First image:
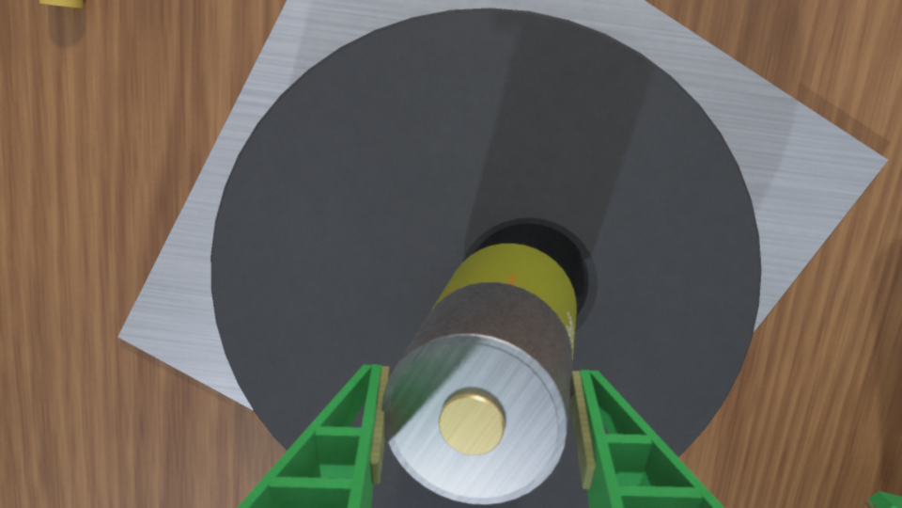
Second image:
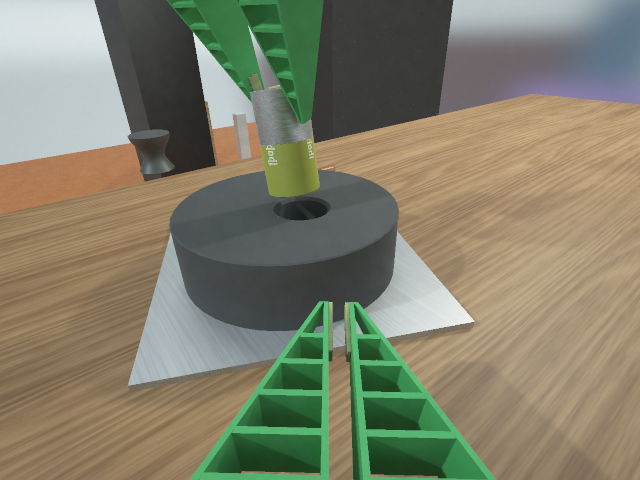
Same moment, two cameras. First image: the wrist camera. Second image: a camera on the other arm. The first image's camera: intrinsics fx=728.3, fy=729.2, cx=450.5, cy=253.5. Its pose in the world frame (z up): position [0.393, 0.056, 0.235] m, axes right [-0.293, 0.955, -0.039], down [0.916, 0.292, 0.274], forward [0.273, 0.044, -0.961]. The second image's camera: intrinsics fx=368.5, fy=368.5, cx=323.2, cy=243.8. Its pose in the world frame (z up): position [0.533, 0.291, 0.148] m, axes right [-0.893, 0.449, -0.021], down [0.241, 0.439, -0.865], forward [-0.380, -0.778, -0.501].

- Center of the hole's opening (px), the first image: [527, 285]
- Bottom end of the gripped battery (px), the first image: [510, 306]
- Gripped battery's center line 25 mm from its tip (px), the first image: [498, 343]
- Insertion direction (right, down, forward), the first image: [0.04, -0.27, 0.96]
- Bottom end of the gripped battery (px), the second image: [294, 189]
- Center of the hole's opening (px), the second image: [302, 207]
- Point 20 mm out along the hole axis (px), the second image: [300, 178]
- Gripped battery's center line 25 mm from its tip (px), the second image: [288, 150]
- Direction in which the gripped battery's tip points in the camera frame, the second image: [0.12, 0.91, 0.40]
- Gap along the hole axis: 11.6 mm
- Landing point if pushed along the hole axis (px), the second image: [295, 206]
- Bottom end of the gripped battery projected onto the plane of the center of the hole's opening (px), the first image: [508, 291]
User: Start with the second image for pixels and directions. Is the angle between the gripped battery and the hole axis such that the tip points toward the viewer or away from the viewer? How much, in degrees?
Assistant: 7 degrees toward
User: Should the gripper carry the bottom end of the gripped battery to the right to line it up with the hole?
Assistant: Yes
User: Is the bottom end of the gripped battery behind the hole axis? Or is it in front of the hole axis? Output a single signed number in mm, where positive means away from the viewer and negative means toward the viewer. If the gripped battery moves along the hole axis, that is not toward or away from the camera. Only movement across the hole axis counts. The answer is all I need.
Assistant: 2.8
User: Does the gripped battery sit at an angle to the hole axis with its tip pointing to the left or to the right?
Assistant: Right
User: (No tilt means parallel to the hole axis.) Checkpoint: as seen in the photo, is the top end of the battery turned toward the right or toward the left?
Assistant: left
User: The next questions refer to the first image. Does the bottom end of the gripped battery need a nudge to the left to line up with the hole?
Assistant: No
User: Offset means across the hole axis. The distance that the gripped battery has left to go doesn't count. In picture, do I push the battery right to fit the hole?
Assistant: Yes
